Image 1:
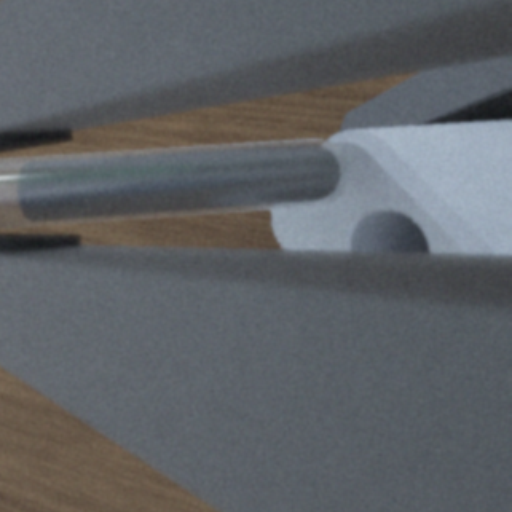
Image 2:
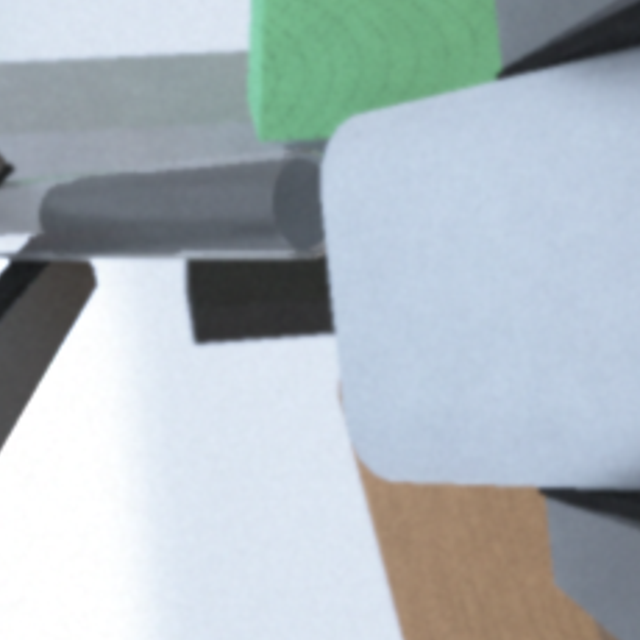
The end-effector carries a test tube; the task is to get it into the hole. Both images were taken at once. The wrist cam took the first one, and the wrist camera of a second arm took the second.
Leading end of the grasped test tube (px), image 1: (324,171)
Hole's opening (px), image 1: (385,249)
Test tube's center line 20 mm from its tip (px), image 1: (191,180)
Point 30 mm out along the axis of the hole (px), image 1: (201,268)
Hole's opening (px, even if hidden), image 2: (399,324)
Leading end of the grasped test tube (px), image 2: (312,203)
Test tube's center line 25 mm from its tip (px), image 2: (160,212)
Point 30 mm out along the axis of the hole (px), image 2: (186,342)
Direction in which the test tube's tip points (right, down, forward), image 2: [0.59, 0.03, -0.80]
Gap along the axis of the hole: 4.8 mm
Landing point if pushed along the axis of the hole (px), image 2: (351,196)
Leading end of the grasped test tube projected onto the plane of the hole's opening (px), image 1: (351,169)
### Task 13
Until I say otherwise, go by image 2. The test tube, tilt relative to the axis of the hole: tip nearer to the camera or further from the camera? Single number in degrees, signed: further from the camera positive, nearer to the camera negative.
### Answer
-6
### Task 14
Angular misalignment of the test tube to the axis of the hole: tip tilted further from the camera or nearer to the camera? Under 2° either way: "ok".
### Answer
Nearer
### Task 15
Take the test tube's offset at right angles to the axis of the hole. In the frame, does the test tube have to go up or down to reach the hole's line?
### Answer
It has to go down in the frame.
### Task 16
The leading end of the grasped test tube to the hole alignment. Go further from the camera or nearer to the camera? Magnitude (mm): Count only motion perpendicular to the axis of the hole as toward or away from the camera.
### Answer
3.9 mm further
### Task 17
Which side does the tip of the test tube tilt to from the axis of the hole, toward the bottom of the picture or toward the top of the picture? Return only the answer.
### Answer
Down
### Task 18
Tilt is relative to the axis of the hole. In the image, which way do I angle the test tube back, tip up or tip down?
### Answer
Tip up
